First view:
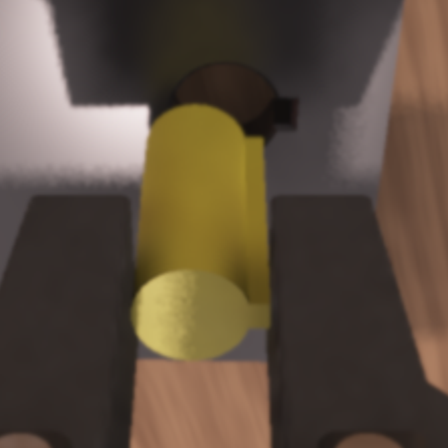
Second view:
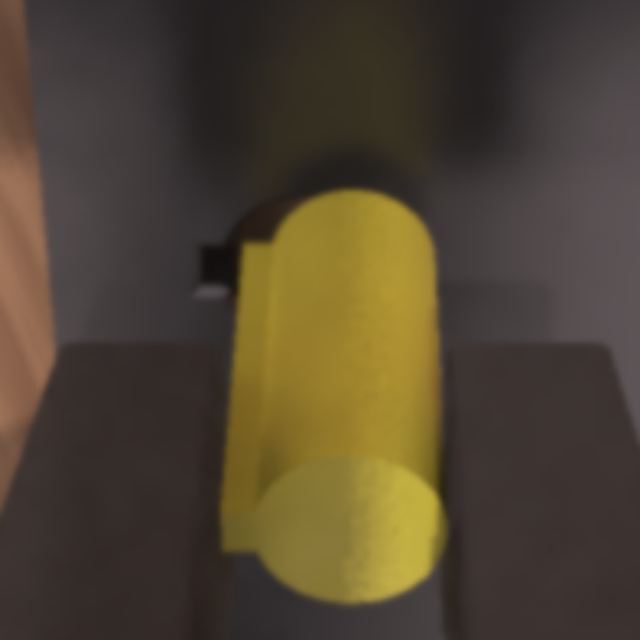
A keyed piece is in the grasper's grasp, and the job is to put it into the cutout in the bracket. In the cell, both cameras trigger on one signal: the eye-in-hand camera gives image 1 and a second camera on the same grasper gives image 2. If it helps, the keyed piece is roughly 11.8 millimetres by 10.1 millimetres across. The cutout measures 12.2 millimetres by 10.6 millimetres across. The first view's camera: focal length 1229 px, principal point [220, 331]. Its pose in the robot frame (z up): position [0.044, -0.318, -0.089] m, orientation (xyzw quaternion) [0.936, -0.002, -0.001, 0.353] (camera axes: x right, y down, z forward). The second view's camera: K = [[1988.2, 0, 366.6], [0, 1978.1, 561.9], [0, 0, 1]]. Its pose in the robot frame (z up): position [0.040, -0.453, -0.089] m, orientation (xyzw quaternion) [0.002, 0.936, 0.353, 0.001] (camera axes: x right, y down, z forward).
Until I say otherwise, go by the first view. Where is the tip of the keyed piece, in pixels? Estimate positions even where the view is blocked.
[195, 148]
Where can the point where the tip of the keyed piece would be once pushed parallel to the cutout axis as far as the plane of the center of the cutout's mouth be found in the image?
[196, 134]
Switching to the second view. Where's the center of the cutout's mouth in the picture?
[307, 273]
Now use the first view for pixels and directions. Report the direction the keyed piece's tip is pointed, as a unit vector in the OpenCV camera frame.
[0.00, -0.66, 0.75]
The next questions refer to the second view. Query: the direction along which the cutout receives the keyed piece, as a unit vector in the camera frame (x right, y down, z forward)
[0.00, -0.66, 0.75]
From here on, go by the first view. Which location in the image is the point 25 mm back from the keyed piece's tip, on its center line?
[191, 309]
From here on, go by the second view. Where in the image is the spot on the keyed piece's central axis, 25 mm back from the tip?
[350, 520]
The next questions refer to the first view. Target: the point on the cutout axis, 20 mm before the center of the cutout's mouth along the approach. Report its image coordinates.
[225, 231]
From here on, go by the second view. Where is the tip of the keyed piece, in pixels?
[352, 261]
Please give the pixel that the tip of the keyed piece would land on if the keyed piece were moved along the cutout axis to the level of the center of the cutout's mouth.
[353, 239]
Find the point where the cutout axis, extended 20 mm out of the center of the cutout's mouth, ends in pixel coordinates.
[299, 467]
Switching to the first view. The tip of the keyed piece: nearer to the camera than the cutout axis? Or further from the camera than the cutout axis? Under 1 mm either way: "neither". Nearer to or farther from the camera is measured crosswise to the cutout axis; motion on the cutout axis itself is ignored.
Further
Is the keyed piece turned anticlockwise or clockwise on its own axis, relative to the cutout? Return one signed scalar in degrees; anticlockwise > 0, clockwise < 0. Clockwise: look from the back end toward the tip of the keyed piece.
1.7
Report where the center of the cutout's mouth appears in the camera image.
[224, 112]
